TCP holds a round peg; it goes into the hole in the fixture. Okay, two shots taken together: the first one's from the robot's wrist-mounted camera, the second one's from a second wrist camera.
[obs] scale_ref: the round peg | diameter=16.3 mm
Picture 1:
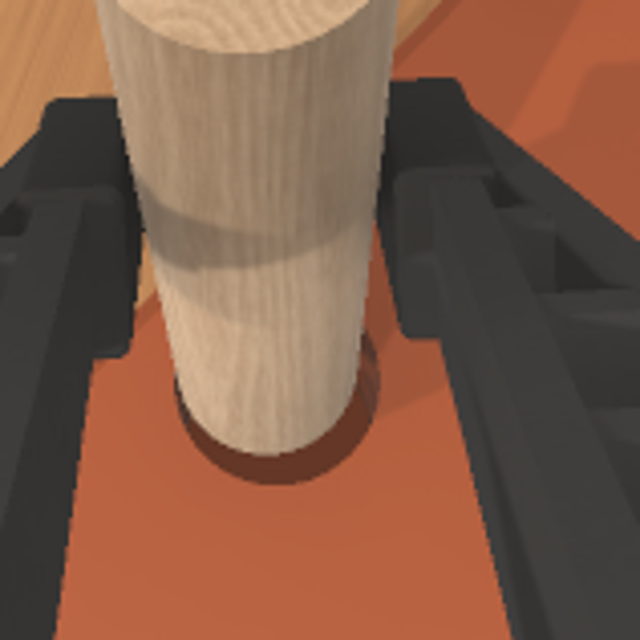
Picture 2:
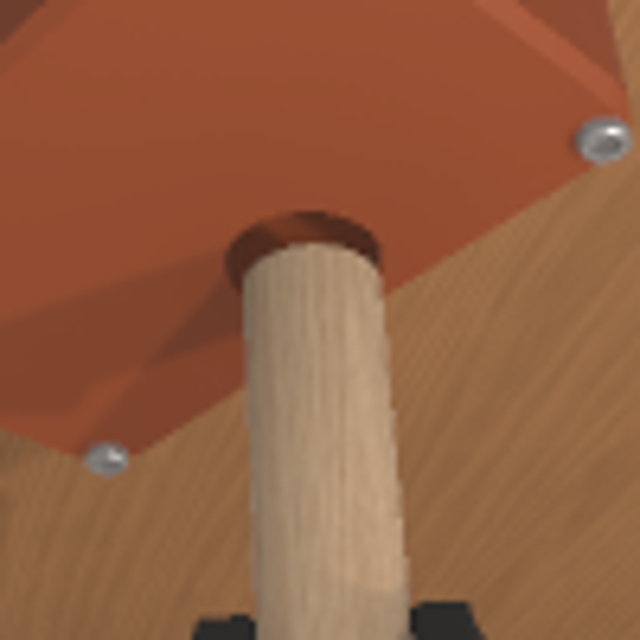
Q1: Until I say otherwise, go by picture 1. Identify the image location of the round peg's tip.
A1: (267, 362)
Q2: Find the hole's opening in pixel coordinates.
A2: (277, 380)
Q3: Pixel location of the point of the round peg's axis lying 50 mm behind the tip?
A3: (258, 183)
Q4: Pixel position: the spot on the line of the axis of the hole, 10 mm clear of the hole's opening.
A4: (276, 352)
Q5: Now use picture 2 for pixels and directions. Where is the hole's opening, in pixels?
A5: (303, 261)
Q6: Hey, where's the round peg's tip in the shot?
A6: (311, 287)
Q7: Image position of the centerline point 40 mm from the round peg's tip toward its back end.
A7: (330, 586)
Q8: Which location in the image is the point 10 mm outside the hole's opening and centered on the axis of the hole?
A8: (307, 329)
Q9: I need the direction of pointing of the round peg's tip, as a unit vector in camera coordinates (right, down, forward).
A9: [-0.07, -0.90, 0.43]
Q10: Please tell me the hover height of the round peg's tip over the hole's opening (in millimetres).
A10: 3 mm
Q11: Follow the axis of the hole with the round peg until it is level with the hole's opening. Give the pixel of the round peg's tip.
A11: (310, 266)
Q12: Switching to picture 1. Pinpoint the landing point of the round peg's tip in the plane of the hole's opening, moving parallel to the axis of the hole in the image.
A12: (267, 370)
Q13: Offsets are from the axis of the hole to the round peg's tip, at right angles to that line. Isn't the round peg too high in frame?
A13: Yes
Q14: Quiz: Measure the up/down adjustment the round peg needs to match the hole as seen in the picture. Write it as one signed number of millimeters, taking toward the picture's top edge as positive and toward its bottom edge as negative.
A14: -1 mm
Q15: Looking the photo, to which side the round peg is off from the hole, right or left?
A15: Left
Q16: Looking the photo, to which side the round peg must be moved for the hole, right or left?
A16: Right
